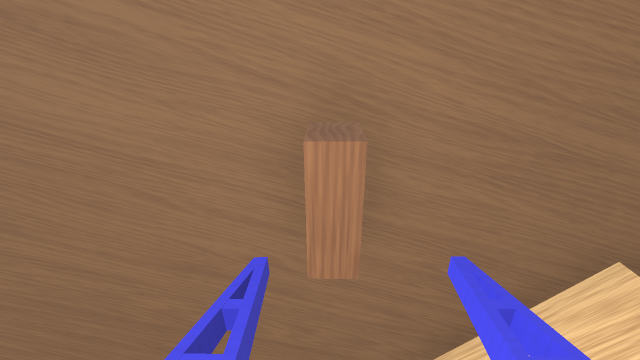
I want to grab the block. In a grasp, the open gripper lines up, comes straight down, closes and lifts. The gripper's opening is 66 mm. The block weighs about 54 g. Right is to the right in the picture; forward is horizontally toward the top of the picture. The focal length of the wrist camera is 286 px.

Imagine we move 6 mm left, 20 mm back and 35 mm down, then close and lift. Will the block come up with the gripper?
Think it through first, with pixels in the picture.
Open fingertips: (273, 247) and (403, 247)
Their height above the table: 45 mm
Way in: clear.
Between the pads: nothing. They close 7 mm short of it.
Answer: No.

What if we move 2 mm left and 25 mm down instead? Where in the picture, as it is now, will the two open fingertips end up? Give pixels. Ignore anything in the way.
(275, 226) and (423, 225)

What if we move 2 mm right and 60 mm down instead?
(292, 192) and (411, 190)
